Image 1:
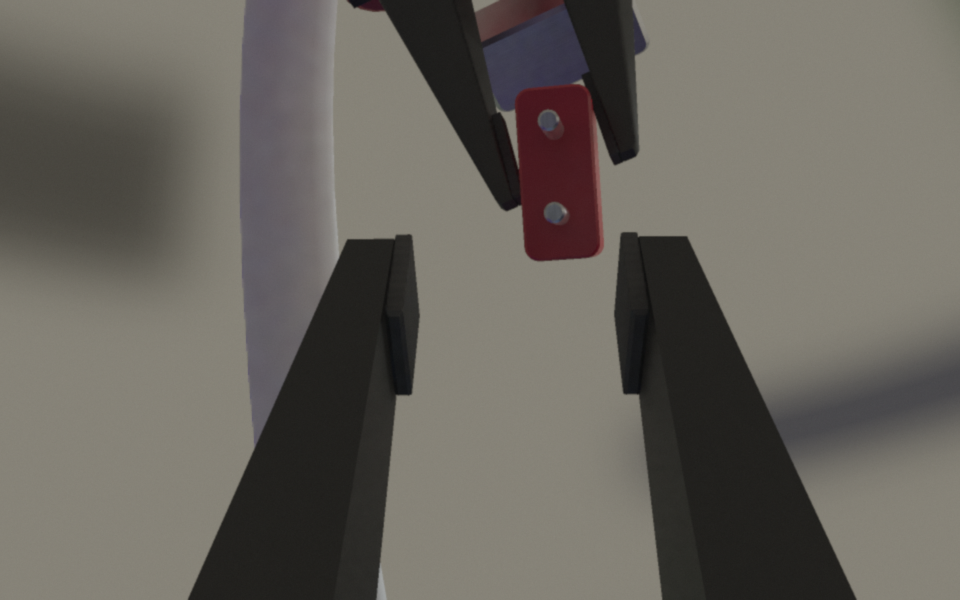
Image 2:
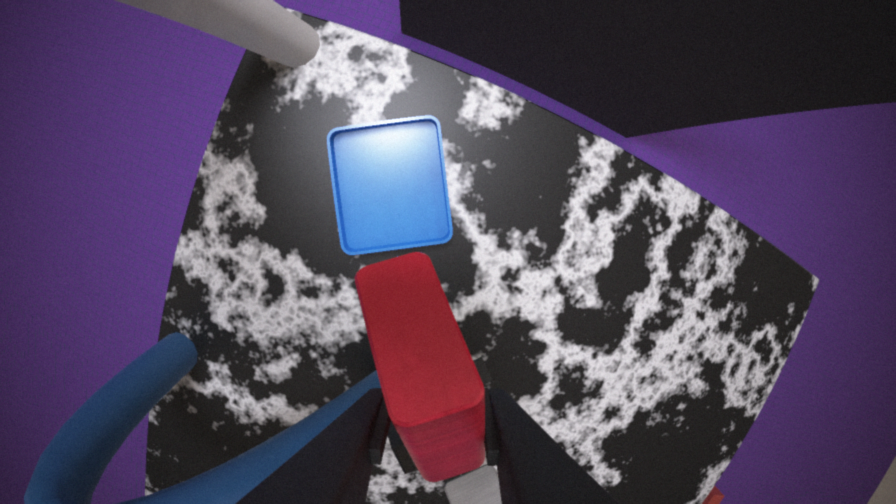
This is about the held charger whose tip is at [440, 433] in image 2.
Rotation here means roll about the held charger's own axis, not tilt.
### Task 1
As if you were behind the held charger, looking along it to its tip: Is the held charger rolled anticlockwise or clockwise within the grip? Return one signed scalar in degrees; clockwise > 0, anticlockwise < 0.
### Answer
-18
